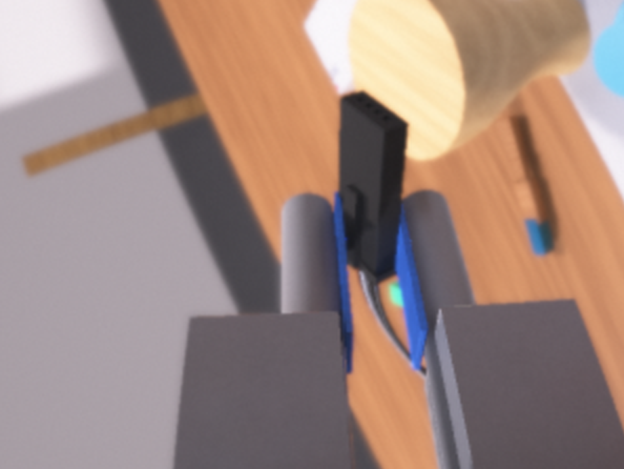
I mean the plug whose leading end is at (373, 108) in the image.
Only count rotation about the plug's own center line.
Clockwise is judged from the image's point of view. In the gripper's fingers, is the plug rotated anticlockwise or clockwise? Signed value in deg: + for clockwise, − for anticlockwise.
-30
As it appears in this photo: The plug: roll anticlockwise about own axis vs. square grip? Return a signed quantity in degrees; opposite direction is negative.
+30
